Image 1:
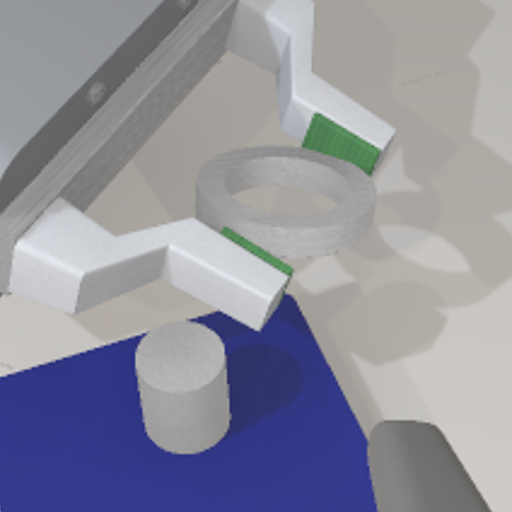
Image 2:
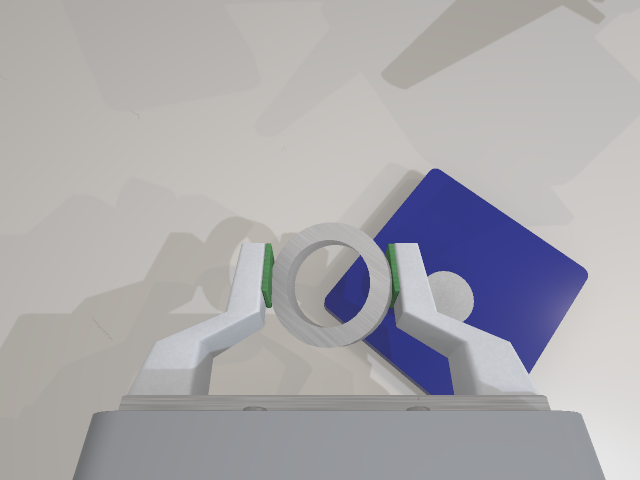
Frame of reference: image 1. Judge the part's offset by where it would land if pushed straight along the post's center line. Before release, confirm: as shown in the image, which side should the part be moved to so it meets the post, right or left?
Left
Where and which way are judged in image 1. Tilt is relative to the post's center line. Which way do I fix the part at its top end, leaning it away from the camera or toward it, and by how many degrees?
Toward the camera, 17.9°
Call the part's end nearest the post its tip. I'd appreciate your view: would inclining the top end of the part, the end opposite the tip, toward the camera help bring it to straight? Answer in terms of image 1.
Yes
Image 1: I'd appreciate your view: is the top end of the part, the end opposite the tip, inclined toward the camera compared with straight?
No
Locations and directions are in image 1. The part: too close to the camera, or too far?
Too far
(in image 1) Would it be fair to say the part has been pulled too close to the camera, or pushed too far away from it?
pushed
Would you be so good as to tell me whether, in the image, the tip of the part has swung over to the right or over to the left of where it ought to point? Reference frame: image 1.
It has swung 7.2° over to the left.
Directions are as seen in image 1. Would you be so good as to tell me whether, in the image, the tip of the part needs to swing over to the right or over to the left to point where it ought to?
It needs to swing 7.2° over to the right.
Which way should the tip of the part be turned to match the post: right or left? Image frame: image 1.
Right
